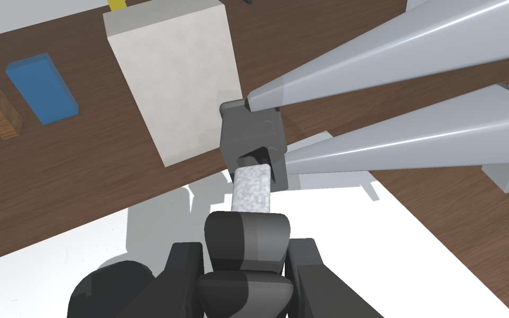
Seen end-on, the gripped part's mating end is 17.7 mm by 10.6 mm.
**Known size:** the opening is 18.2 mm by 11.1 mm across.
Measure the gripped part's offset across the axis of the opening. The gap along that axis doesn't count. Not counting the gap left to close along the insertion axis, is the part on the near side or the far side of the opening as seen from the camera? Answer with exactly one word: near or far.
near
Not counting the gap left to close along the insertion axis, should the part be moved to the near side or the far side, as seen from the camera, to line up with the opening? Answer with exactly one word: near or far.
far
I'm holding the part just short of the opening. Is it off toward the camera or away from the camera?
It's off toward the camera.
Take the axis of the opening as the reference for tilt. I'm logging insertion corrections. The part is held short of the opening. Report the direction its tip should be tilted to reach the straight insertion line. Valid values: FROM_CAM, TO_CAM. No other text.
FROM_CAM
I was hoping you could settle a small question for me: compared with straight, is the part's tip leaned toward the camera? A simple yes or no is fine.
Yes
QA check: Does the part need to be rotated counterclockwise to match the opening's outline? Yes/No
Yes
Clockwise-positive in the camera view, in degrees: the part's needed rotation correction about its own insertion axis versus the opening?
-13°
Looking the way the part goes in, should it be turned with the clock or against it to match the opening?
Against it
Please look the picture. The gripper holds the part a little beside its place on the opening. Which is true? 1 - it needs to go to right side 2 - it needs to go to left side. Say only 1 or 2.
1
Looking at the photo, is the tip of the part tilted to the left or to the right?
To the right.
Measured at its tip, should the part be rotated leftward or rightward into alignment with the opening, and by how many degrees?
Leftward, 3°
